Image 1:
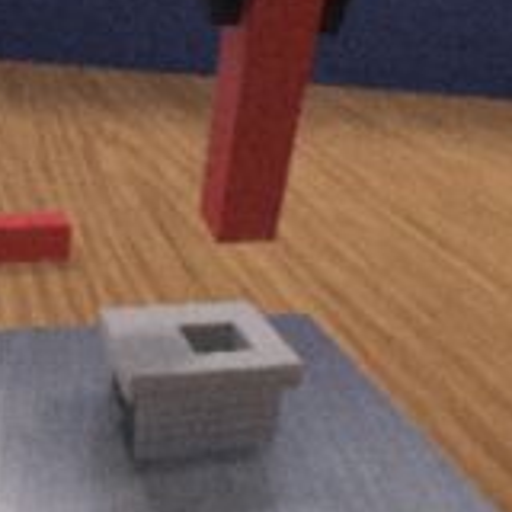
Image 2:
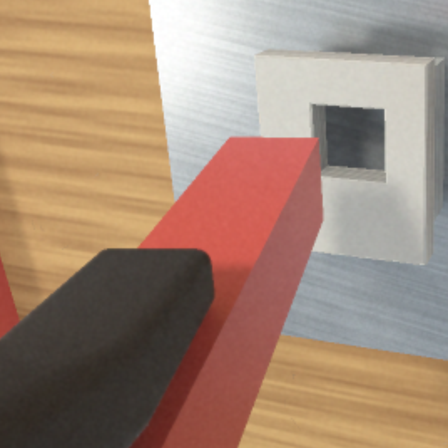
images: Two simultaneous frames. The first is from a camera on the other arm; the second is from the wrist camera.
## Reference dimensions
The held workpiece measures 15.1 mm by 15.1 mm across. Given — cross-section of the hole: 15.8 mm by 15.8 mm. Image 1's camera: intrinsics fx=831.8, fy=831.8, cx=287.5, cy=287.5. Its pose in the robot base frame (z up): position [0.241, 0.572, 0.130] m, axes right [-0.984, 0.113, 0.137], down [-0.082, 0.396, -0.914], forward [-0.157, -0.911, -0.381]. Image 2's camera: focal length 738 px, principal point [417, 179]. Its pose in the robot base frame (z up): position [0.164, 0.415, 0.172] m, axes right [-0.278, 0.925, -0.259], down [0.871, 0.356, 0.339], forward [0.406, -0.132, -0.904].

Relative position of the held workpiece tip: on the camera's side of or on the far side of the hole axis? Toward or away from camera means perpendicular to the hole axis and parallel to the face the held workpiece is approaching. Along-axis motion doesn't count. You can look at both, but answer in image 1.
Far side

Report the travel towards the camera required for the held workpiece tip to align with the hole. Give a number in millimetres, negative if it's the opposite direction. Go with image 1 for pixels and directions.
+2.9

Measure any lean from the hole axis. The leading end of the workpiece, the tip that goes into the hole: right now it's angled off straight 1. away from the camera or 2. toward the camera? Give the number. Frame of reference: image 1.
1

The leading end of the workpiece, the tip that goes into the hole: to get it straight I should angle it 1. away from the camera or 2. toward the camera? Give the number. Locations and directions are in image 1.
2

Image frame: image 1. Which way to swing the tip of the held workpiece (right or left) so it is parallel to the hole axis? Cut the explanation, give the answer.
Right

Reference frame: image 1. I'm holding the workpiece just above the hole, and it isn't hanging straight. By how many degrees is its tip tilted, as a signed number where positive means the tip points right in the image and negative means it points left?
-2°

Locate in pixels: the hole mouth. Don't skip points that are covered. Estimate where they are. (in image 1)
[215, 336]

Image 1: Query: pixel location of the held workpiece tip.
[236, 226]

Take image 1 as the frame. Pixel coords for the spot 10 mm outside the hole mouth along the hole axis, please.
[219, 301]

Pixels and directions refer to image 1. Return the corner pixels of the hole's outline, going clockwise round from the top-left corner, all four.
[177, 324], [234, 321], [255, 349], [195, 353]

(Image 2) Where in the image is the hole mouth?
[348, 144]

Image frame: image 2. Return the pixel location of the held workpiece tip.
[278, 178]

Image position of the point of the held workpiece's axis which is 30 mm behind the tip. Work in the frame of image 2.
[228, 265]

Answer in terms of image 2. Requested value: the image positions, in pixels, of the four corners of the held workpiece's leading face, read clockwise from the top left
[230, 136], [318, 137], [324, 218], [239, 217]

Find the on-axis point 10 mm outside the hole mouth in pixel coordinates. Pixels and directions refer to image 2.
[330, 159]

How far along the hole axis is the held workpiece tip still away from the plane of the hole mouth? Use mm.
29.4 mm

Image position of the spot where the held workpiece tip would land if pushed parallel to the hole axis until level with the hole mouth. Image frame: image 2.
[338, 130]

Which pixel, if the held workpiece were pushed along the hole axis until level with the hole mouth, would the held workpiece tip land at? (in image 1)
[223, 332]

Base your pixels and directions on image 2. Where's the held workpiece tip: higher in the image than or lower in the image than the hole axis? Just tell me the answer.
Higher

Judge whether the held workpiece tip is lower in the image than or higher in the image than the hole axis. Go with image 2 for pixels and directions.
Higher
